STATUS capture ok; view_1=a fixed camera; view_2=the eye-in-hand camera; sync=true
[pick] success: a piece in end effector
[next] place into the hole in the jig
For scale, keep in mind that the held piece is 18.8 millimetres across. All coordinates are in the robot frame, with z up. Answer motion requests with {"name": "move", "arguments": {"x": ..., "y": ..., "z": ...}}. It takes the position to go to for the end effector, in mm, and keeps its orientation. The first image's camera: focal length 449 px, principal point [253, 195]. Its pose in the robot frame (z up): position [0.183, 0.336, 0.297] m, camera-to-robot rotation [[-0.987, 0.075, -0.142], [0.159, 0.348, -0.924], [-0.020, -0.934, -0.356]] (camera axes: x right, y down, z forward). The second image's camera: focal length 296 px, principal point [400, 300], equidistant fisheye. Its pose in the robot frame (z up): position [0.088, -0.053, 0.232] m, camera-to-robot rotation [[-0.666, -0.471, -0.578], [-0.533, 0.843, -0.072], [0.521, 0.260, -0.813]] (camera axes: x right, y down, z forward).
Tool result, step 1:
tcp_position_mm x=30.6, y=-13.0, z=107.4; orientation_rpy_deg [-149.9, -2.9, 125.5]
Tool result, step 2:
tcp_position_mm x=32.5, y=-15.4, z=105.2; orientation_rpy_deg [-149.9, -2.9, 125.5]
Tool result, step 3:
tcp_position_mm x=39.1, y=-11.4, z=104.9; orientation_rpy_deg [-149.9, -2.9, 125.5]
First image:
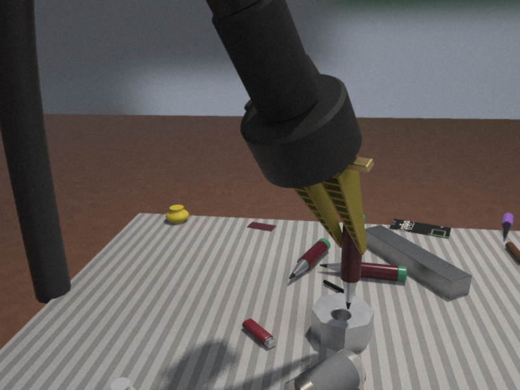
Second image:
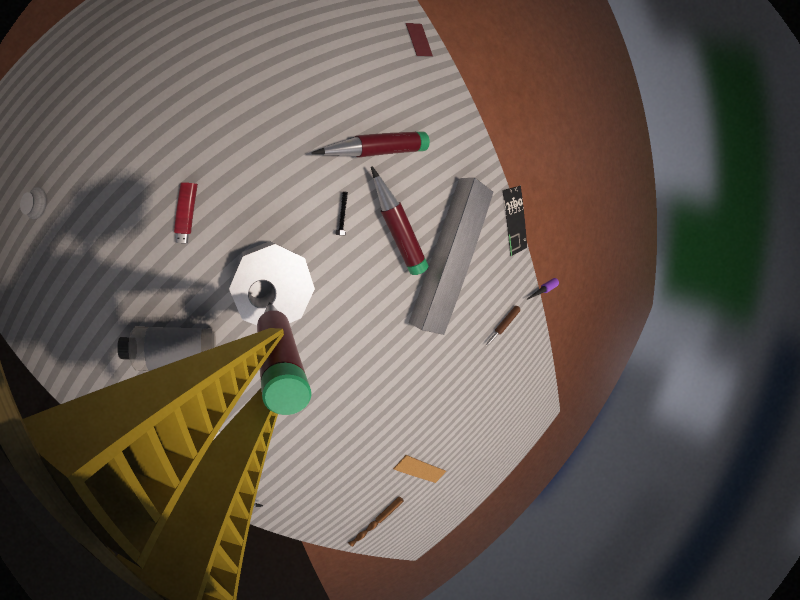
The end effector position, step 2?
x=32.5, y=-15.4, z=105.2
